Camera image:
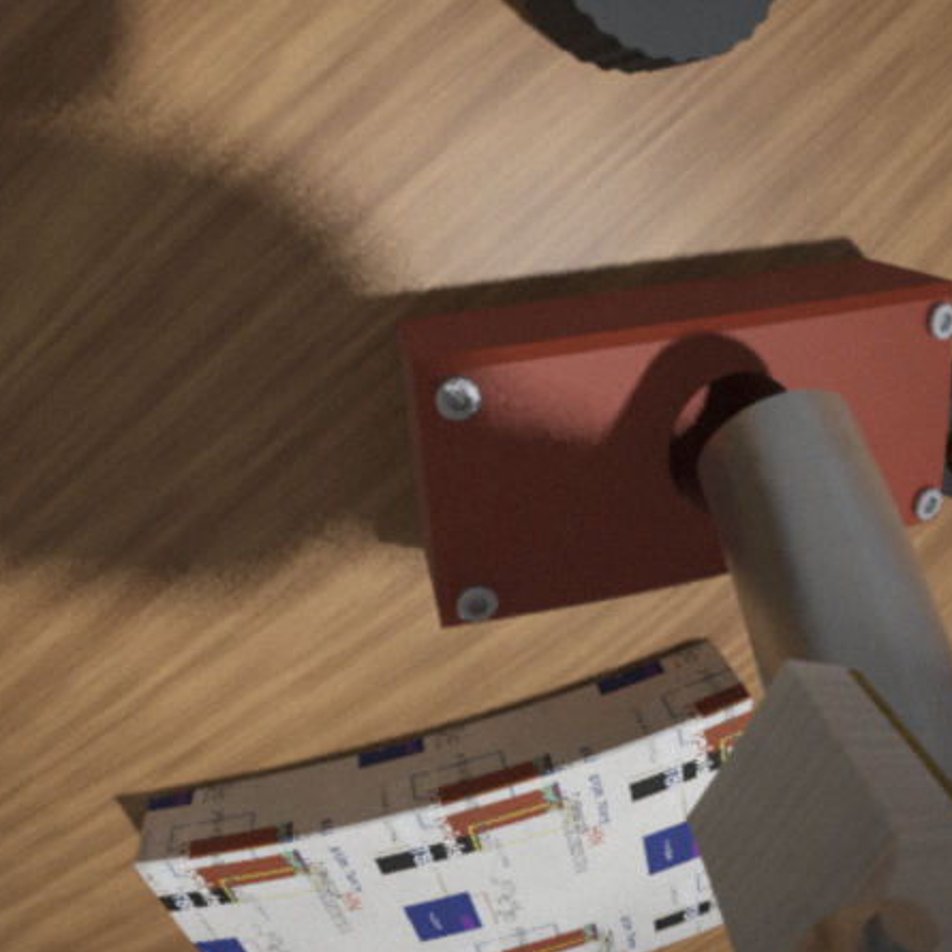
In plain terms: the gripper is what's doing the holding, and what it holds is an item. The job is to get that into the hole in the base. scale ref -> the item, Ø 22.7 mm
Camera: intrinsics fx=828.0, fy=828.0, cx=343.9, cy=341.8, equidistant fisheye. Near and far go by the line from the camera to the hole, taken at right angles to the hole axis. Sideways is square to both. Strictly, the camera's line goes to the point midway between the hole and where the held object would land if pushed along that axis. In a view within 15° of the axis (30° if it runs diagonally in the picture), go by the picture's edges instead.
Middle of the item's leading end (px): [776, 446]
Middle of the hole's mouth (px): [736, 445]
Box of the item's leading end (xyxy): [697, 388, 851, 495]
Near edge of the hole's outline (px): [684, 407]
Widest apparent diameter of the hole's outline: 152 px
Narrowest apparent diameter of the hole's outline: 121 px
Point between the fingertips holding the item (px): [881, 753]
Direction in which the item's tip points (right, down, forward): [-0.02, -0.71, 0.71]
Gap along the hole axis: 14 mm
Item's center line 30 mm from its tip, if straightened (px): [906, 542]
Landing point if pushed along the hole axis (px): [730, 413]
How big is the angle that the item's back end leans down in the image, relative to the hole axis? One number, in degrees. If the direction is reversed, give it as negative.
26
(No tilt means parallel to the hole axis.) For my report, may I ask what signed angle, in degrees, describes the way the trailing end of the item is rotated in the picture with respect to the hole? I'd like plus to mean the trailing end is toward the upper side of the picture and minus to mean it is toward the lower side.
-26°
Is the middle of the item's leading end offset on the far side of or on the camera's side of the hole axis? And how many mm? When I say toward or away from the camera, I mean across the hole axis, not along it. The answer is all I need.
Camera's side, 4 mm
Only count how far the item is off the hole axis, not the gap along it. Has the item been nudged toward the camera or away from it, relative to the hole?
Toward it
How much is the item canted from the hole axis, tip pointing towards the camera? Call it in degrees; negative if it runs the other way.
19
